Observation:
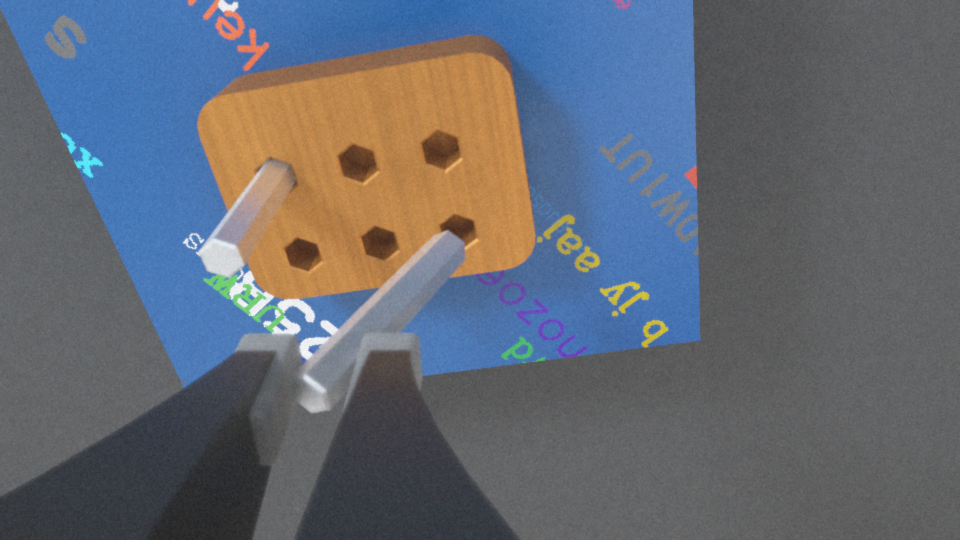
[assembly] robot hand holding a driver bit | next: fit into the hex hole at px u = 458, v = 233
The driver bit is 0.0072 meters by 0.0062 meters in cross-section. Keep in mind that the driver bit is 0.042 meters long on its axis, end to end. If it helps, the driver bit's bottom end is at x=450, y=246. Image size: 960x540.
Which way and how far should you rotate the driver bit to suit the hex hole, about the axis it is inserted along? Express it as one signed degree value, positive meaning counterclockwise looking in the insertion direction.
+9°
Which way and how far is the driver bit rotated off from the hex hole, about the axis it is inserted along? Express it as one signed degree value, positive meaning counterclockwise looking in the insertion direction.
-9°
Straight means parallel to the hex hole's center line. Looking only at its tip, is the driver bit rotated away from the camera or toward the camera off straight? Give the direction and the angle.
Toward the camera, 7°
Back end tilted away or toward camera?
away
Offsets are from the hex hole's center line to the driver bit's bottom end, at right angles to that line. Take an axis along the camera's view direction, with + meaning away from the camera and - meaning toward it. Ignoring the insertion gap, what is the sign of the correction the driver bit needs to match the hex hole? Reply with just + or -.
+
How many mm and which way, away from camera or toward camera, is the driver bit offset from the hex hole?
6.2 mm toward the camera.
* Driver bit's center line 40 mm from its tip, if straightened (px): x=434, y=390
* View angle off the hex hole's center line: 27°
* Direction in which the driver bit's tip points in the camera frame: [0.43, -0.51, 0.74]
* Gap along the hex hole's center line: 17.8 mm
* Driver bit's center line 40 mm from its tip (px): x=315, y=387
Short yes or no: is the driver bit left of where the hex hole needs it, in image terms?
Yes
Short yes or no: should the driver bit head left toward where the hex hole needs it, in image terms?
No
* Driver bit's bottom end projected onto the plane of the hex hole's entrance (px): x=455, y=204
